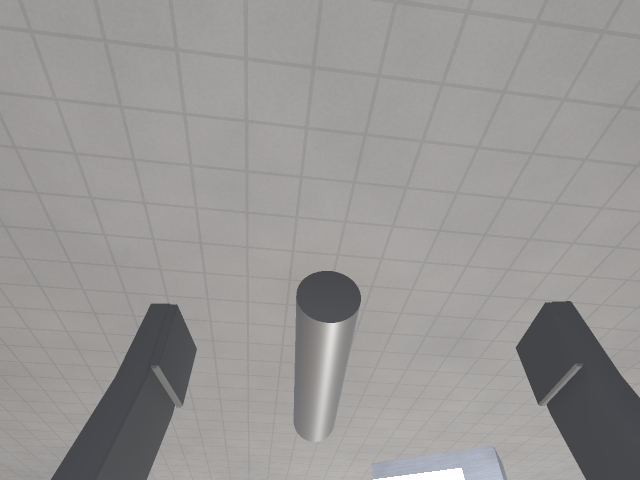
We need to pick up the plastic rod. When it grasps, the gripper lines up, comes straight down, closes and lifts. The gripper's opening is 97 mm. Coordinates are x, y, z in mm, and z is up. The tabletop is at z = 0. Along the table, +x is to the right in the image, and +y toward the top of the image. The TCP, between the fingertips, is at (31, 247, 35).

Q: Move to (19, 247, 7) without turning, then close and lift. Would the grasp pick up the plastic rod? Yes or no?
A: No

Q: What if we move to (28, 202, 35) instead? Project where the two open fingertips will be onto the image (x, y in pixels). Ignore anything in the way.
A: (208, 395) and (474, 394)

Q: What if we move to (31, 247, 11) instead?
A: (205, 265) and (501, 263)

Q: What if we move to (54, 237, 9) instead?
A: (277, 279) and (554, 277)
